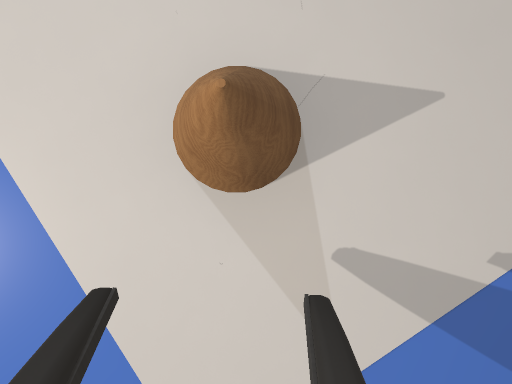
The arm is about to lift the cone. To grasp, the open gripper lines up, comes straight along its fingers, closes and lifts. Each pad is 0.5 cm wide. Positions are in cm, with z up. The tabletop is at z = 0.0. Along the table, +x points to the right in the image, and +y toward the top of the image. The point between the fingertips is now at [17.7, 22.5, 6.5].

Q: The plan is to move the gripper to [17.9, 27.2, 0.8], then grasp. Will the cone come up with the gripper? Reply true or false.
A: false

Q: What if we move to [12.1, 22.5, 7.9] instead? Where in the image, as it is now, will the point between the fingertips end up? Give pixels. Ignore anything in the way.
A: [24, 304]

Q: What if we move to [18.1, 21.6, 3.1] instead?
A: [230, 298]

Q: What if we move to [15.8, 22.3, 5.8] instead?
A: [161, 296]

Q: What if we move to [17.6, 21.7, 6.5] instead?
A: [205, 319]

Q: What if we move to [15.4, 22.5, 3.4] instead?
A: [167, 279]
